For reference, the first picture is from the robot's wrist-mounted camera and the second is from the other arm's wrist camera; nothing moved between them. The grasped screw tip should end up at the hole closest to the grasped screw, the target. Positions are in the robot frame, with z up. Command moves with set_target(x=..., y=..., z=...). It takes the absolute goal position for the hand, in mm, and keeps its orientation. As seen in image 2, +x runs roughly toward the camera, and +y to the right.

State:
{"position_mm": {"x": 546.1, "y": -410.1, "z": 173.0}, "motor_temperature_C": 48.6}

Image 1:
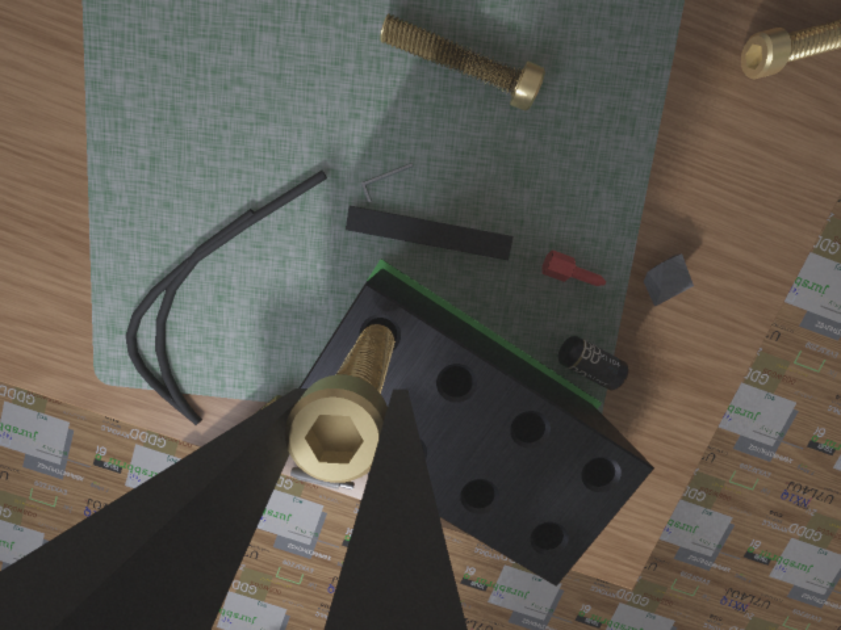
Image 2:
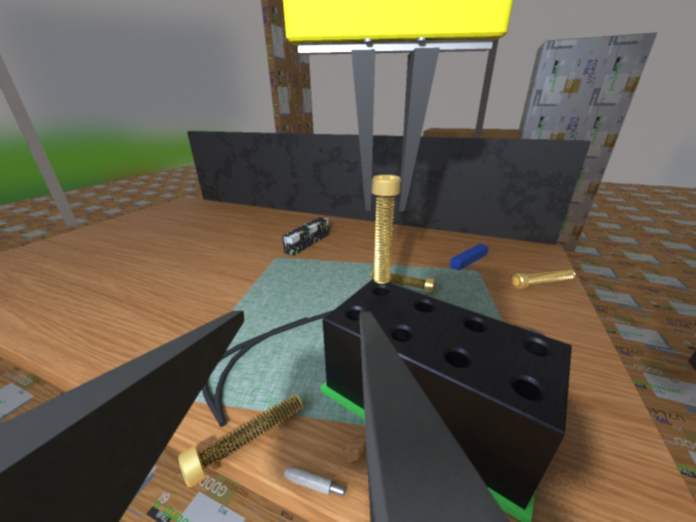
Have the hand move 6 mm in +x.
set_target(x=552.1, y=-410.1, z=173.0)
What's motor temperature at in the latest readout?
48.6 C
